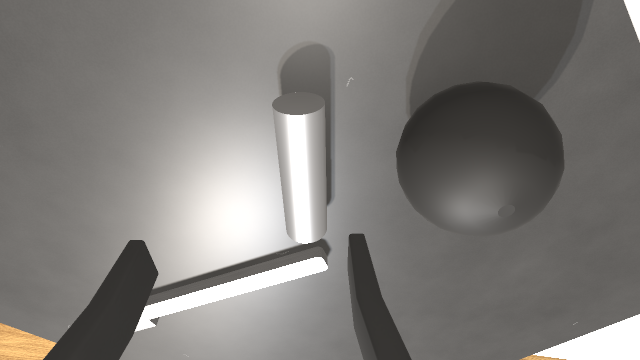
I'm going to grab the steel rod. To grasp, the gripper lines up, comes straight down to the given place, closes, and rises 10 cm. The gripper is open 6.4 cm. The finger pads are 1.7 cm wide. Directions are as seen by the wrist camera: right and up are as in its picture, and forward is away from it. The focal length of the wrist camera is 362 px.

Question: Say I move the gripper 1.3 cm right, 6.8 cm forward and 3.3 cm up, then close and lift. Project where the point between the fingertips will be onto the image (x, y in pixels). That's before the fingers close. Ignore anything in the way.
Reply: (300, 164)

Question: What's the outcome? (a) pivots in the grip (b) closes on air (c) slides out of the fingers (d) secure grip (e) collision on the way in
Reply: d

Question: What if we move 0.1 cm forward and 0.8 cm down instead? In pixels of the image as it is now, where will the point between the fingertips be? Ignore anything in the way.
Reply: (250, 277)

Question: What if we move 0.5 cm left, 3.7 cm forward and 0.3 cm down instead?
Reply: (256, 243)

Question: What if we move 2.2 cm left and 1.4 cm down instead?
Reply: (183, 298)

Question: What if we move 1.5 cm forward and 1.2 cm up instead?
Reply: (258, 214)

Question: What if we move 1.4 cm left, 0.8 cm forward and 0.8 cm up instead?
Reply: (215, 228)

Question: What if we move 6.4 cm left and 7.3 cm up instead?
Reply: (54, 31)

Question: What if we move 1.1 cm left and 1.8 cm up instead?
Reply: (216, 201)
